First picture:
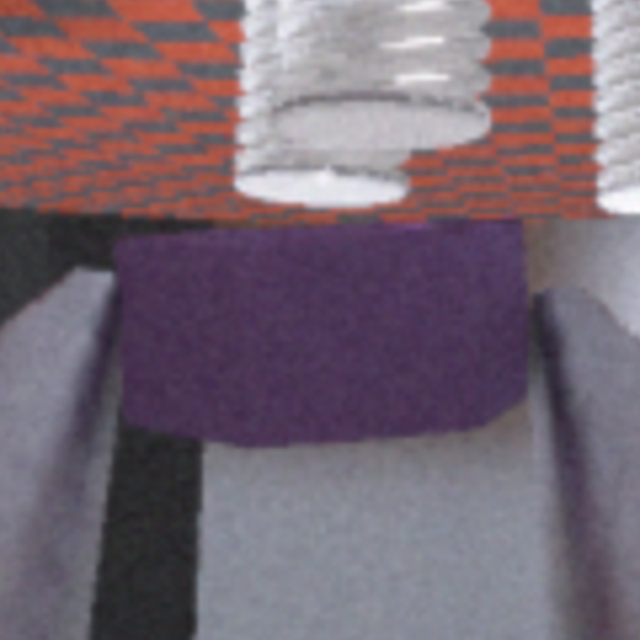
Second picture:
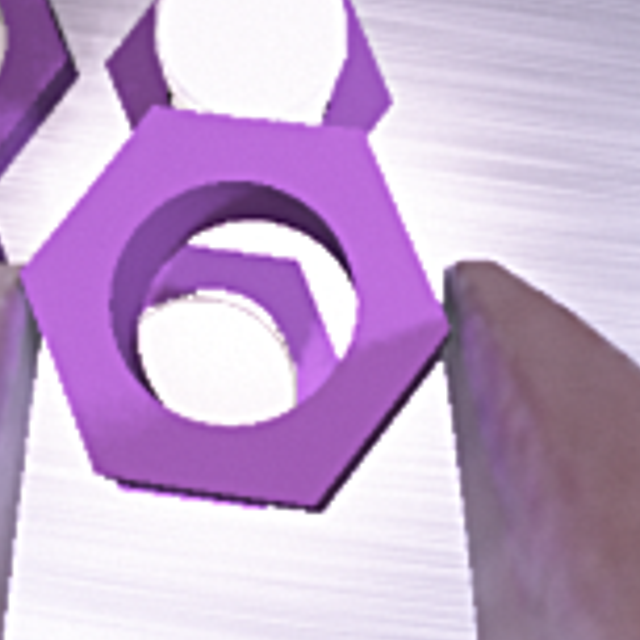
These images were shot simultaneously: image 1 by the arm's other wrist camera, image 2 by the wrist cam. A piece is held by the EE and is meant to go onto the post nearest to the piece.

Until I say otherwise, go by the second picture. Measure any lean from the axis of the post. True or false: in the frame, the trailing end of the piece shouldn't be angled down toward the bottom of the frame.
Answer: False
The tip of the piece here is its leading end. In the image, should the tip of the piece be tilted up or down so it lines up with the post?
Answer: up
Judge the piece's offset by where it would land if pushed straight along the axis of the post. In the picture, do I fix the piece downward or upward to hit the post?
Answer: Fix it downward in the picture.
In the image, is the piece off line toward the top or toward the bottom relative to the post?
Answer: Toward the top
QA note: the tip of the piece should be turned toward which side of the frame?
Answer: Left
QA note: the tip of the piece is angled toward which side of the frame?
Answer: Right
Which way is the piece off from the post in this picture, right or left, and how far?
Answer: Right, 3.8 mm
